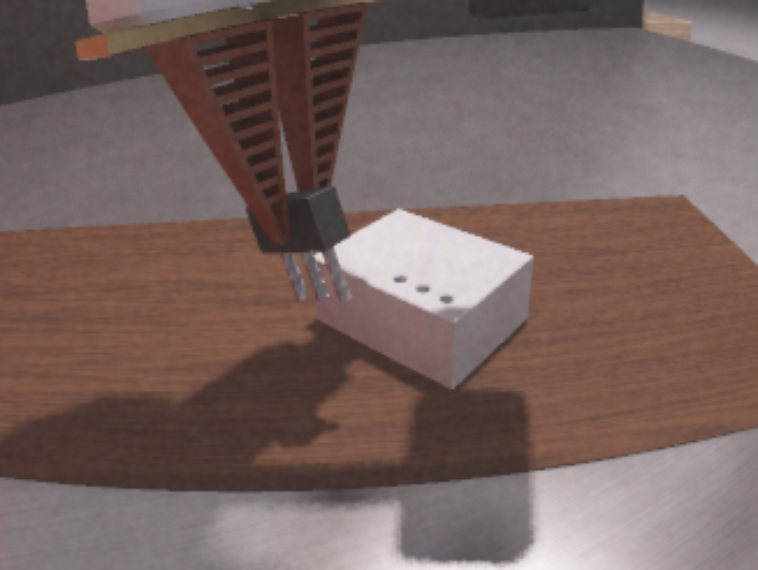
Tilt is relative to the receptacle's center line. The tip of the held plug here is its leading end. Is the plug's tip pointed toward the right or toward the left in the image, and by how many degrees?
Toward the right, 15°
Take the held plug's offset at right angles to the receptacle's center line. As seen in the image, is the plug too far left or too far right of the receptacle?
Too far left
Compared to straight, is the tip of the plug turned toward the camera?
Yes
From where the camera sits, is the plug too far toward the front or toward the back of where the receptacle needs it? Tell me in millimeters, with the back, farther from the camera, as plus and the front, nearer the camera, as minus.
-20.5 mm
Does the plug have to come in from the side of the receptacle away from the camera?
No
